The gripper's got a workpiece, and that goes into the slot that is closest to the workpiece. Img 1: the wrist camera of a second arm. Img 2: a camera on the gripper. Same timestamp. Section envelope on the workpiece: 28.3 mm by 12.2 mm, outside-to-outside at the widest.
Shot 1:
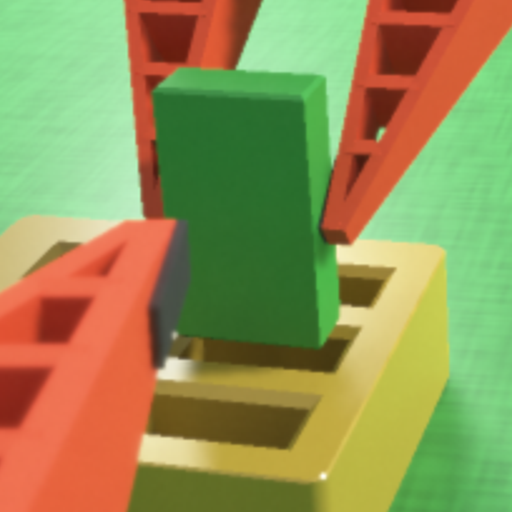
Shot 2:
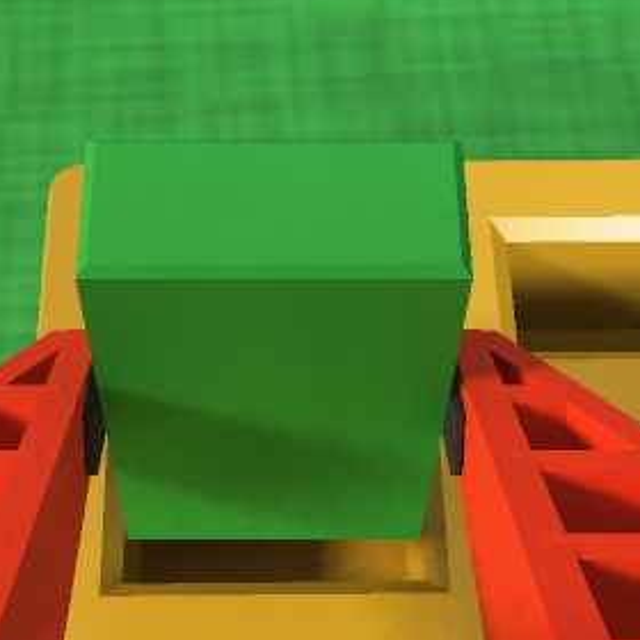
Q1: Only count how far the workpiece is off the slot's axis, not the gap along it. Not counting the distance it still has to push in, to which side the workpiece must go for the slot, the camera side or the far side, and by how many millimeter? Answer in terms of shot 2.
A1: To the camera side, 1.0 mm.
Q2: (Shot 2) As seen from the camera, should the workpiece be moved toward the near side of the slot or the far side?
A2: near
